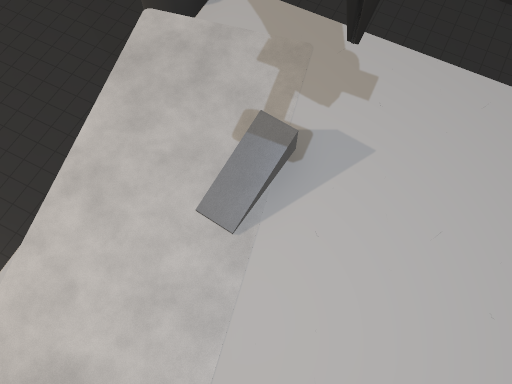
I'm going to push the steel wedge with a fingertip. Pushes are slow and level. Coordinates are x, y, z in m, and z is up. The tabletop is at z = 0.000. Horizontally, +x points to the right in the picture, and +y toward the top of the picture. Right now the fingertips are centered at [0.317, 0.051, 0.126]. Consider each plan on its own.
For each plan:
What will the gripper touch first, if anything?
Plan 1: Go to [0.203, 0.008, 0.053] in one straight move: Nothing
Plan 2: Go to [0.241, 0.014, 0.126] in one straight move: Nothing
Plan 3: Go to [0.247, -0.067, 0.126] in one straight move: Nothing
